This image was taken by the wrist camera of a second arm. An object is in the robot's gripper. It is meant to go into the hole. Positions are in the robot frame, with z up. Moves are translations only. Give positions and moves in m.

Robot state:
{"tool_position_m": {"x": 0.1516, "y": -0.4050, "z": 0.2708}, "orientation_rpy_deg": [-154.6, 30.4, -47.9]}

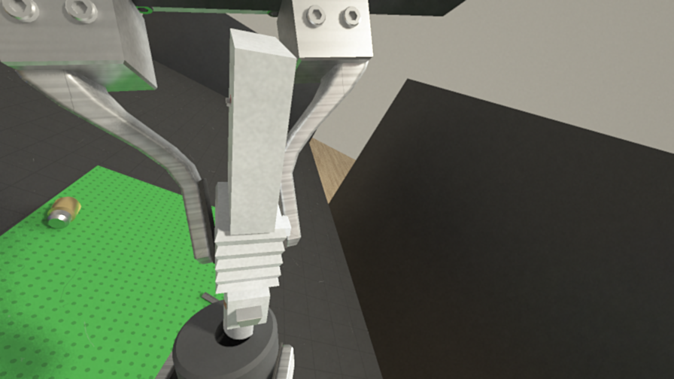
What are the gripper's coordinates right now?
{"x": 0.1516, "y": -0.4050, "z": 0.2708}
